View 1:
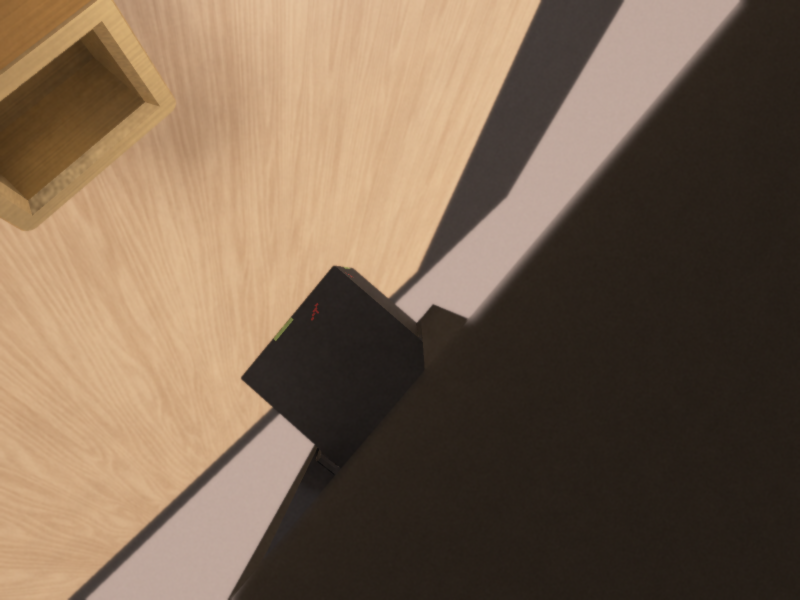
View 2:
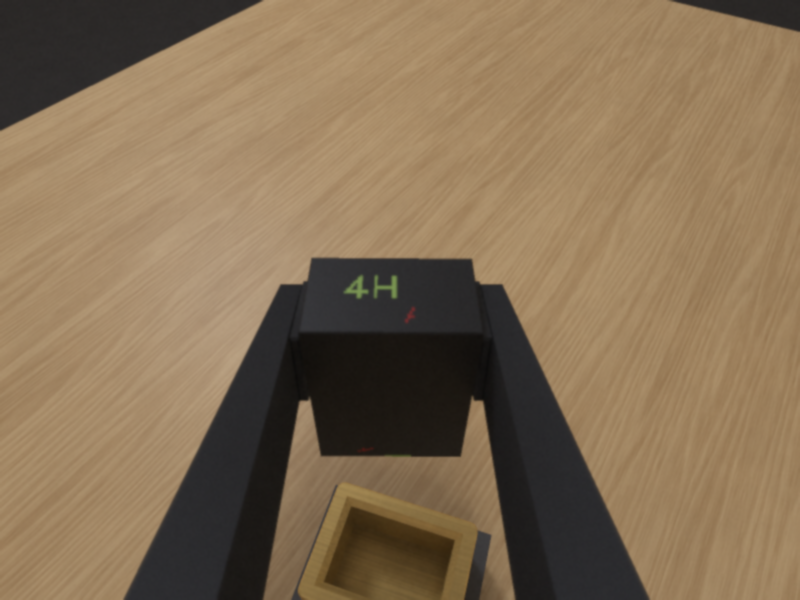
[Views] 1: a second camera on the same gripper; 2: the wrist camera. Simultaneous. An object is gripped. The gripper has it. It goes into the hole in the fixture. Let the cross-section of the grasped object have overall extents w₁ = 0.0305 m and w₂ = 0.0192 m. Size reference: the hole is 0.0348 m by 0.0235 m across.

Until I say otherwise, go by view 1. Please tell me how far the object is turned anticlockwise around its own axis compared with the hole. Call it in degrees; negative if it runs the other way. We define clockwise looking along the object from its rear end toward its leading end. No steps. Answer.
18
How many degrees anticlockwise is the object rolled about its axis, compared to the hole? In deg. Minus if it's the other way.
18
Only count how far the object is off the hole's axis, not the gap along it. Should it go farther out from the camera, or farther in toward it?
Farther in toward the camera, 15 mm.
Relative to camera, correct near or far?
Near
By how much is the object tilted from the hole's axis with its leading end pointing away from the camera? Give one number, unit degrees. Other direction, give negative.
-6
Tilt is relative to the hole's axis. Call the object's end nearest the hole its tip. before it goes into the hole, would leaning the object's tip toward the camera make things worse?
yes
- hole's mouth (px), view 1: x=64, y=126
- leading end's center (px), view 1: x=299, y=318
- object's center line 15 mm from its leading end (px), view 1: x=350, y=363
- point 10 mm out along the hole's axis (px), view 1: x=94, y=154
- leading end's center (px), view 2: x=391, y=419
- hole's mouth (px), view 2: x=390, y=558
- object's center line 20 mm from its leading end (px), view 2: x=391, y=365
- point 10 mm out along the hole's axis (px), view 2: x=390, y=550
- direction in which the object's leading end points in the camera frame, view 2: [-0.01, 0.71, 0.71]
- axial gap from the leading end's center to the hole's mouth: 62 mm
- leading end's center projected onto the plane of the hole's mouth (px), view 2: x=392, y=506
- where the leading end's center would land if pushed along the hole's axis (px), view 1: x=114, y=150
